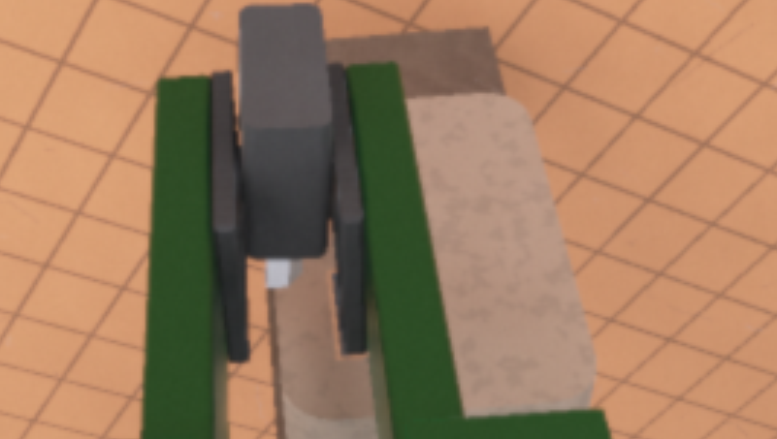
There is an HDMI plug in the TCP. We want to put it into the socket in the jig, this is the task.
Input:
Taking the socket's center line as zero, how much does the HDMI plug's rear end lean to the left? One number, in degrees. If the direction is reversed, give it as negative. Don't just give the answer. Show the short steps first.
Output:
Tip at (282, 243)
30 mm back along its center line: (283, 73)
If it were straight, that would be at (268, 59)
The difference has a component of 15.2 px to the right
At about 9.14 px/mm, that's 15.2 / 9.14 = 1.7 mm
Its rear end leans asin(1.7 / 30) = 3° that way, so its tip points to the left
=> -3

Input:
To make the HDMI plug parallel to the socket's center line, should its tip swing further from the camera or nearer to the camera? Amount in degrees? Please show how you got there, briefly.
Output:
Tip at (282, 243)
30 mm back along its center line: (283, 73)
If it were straight, that would be at (268, 59)
The difference has a component of 13.7 px nearer to the camera
At about 5.94 px/mm, that's 13.7 / 5.94 = 2.3 mm
Its rear end leans asin(2.3 / 30) = 4° that way, so its tip points further from the camera
=> Nearer, 4°
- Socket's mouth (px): (355, 312)
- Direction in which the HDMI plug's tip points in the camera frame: [-0.02, 0.63, 0.78]
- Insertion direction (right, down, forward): [0.04, 0.68, 0.73]
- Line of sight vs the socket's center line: 40°
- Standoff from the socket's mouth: 17.5 mm
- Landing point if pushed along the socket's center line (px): (288, 330)
